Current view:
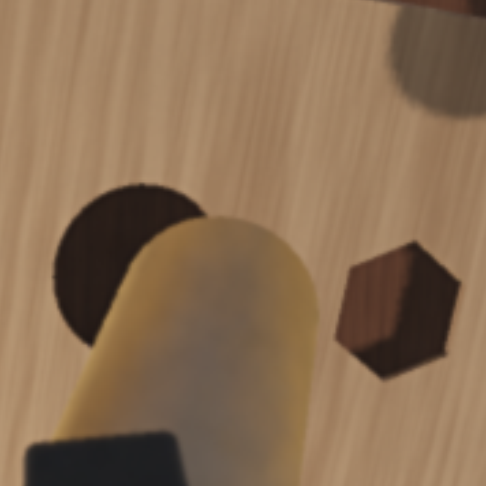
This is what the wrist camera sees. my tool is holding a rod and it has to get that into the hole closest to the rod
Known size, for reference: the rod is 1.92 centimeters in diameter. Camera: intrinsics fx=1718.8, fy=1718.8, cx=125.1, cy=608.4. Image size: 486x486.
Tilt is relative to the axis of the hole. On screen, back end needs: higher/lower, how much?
Higher, 6°

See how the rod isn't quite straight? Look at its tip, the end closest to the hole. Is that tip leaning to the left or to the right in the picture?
Right

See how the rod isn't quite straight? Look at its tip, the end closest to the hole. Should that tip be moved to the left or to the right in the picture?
Left

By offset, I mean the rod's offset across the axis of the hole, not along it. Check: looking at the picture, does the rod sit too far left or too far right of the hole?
Too far right

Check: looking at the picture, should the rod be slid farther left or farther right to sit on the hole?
Farther left

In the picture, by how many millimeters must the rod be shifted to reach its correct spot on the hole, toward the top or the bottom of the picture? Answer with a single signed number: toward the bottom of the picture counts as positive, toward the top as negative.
+2.6 mm
